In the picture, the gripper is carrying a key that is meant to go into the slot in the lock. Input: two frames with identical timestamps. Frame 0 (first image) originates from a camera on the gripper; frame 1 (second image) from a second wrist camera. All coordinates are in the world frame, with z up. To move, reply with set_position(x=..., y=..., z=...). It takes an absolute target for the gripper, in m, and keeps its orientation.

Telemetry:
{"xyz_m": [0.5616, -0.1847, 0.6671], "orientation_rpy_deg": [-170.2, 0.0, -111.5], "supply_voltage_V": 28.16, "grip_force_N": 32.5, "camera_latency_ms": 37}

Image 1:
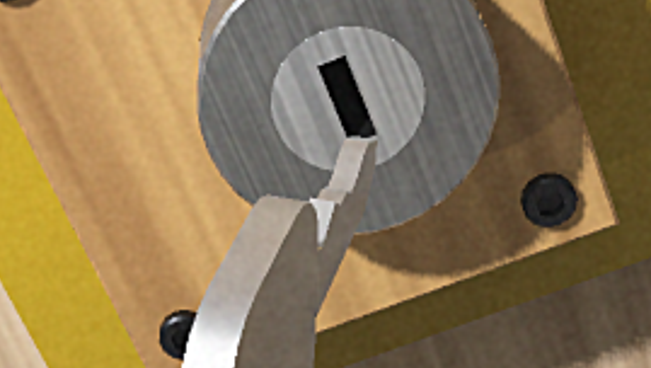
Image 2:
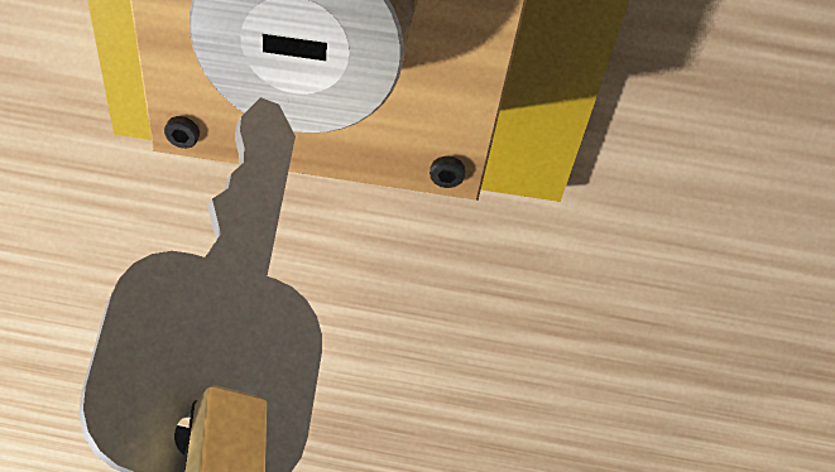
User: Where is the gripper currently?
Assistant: [0.5616, -0.1847, 0.6671]

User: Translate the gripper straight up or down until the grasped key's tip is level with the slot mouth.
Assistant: set_position(x=0.5616, y=-0.1847, z=0.6544)
